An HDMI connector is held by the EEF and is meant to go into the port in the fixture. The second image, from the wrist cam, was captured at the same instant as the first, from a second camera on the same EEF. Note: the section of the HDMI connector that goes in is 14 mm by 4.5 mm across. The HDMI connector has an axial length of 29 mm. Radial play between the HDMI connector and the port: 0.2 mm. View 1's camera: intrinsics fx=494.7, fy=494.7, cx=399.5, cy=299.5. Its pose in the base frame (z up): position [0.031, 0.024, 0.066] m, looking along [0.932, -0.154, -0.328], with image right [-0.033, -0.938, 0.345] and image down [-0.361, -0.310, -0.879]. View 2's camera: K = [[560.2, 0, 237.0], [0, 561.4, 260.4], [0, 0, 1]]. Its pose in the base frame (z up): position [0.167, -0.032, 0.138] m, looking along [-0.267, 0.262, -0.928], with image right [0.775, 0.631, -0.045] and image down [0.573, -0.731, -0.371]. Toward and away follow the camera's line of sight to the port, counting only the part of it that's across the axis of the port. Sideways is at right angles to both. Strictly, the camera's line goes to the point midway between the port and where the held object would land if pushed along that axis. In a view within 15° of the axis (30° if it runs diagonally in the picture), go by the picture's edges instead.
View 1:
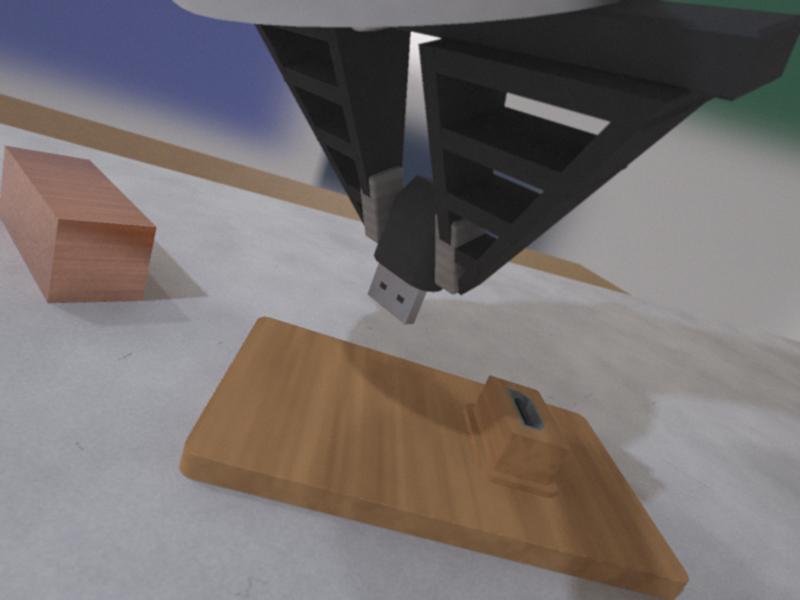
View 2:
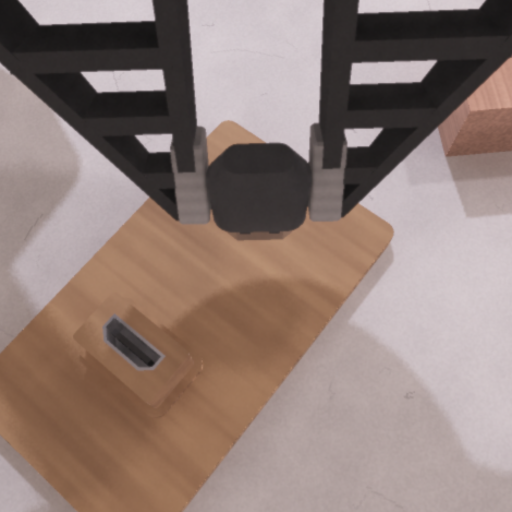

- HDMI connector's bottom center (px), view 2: [259, 231]
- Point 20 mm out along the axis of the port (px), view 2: [106, 320]

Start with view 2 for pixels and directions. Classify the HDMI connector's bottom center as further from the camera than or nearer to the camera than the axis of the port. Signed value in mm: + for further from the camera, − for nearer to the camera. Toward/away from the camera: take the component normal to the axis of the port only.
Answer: 11

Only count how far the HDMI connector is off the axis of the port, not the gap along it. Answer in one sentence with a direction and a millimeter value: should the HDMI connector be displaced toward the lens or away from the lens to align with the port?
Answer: It should be displaced 11 mm toward the lens.

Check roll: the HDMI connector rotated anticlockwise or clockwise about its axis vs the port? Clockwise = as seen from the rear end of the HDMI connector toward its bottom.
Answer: Anticlockwise

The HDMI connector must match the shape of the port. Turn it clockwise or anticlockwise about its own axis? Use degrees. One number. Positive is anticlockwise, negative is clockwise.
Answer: -39
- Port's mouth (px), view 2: [130, 345]
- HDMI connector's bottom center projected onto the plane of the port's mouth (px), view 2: [260, 248]
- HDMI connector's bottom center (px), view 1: [392, 309]
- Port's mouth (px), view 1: [526, 409]
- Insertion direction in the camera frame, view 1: [-0.34, 0.88, 0.33]
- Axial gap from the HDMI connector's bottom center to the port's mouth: 10 mm
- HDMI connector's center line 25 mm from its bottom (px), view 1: [432, 205]
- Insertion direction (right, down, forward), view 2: [0.04, 0.37, 0.93]
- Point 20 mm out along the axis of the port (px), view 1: [565, 334]
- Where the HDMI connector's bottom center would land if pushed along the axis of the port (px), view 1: [378, 346]
